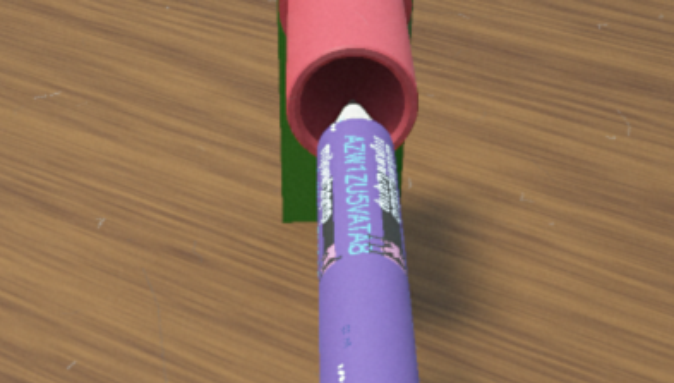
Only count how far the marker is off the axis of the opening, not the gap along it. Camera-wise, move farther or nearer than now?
Farther
